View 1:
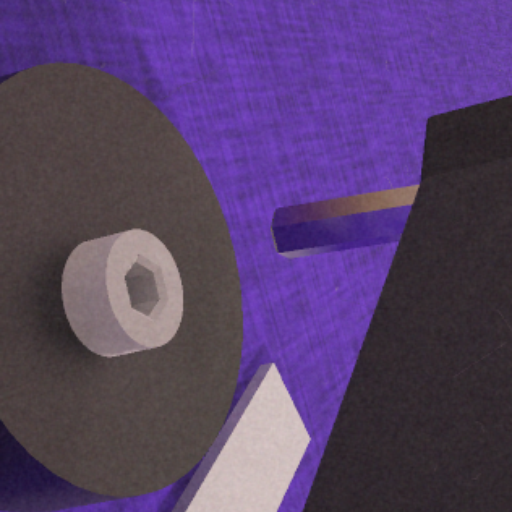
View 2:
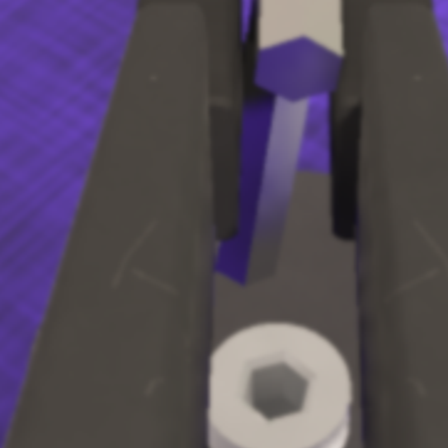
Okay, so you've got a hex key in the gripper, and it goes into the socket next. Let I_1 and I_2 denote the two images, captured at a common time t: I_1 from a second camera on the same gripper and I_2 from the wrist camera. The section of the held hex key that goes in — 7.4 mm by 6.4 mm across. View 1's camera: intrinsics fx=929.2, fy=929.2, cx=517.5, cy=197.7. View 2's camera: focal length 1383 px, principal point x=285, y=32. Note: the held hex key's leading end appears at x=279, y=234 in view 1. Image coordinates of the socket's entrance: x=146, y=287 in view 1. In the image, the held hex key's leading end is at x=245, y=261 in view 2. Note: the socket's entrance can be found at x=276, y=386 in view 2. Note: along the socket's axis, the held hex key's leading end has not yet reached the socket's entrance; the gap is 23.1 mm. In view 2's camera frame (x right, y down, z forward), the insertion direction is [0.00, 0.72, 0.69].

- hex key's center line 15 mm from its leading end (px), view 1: x=383, y=217
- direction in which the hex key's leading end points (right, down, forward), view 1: [-0.98, 0.16, 0.11]
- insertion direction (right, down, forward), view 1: [-0.95, 0.22, 0.22]
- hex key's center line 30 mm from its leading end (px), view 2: x=278, y=58
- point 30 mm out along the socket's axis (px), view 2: x=274, y=228
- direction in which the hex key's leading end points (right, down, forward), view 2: [-0.12, 0.73, 0.67]
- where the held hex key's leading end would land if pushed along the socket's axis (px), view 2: x=249, y=379
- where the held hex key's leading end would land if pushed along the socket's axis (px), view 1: x=136, y=268

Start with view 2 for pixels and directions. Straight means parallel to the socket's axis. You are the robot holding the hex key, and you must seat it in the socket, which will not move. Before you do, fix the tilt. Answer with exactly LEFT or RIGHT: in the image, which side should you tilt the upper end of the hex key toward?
LEFT

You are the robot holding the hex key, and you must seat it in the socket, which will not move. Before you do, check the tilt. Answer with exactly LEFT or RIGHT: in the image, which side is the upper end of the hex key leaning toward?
RIGHT

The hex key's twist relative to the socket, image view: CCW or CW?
CCW

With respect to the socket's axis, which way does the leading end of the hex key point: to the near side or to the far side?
near side

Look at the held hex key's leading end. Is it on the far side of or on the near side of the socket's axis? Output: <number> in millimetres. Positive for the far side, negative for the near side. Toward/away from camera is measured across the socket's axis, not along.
1.1

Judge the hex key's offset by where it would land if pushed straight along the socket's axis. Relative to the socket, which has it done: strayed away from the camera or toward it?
away

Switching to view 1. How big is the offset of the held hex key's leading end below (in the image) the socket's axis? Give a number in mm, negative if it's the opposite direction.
-3.1

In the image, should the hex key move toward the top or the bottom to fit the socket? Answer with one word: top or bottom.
bottom
